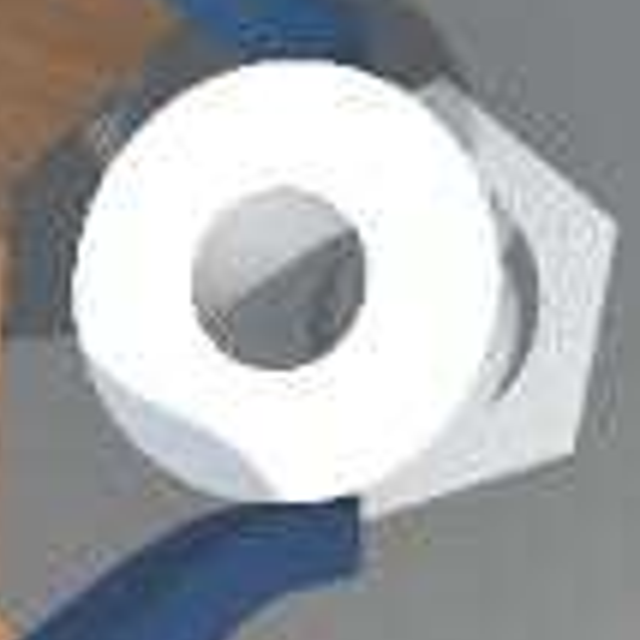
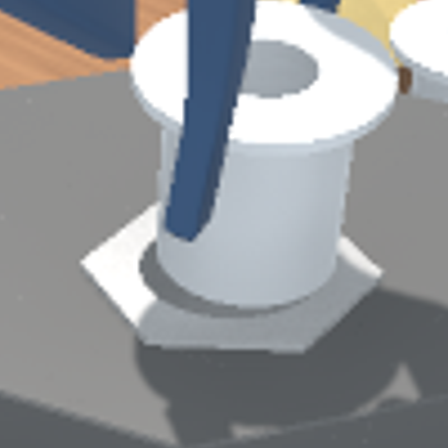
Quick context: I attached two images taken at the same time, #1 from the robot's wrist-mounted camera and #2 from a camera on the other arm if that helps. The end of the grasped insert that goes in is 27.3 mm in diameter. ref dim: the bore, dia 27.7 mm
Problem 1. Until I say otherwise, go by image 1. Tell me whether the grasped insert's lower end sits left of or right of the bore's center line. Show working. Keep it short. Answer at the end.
Leading end at (382, 321), bore at (402, 300)
Gap along the axis ≈ 2.1 mm
Pushed straight in, it lands at (386, 322)
Its miss has a component of 15.8 px left
Scale that way ≈ 9.79 px/mm
Offset = 15.8 / 9.79 = 1.6 mm
So: Left

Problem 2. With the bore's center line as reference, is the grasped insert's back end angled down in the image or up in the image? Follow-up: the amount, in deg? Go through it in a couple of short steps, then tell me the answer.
Leading end at (382, 321)
30 mm back along its center line: (283, 280)
If it were straight, that would be at (306, 305)
The difference has a component of 24.7 px up in the image
At about 12.12 px/mm, that's 24.7 / 12.12 = 2.0 mm
Its back end leans asin(2.0 / 30) = 4° that way, so its leading end points down in the image
So: Up, 4°

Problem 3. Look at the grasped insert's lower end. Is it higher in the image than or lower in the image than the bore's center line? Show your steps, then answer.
Leading end at (382, 321), bore at (402, 300)
Gap along the axis ≈ 2.1 mm
Pushed straight in, it lands at (386, 322)
Its miss has a component of 21.9 px down in the image
Scale that way ≈ 9.97 px/mm
Offset = 21.9 / 9.97 = 2.2 mm
So: Lower

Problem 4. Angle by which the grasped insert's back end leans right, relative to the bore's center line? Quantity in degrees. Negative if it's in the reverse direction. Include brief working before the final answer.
Leading end at (382, 321)
30 mm back along its center line: (283, 280)
If it were straight, that would be at (306, 305)
The difference has a component of 24.0 px left
At about 11.76 px/mm, that's 24.0 / 11.76 = 2.0 mm
Its back end leans asin(2.0 / 30) = 4° that way, so its leading end points right
So: -4
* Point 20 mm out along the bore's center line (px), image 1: (358, 287)
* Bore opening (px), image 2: (230, 266)
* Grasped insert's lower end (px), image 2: (246, 249)
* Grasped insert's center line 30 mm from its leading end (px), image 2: (263, 76)
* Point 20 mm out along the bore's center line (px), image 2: (235, 149)
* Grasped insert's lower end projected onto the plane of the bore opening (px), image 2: (245, 261)

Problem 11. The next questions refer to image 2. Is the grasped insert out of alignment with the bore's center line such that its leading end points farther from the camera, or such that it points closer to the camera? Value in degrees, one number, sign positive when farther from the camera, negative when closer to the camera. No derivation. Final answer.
5

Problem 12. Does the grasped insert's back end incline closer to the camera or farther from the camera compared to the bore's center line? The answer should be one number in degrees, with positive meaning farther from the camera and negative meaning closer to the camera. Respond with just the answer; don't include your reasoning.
-5
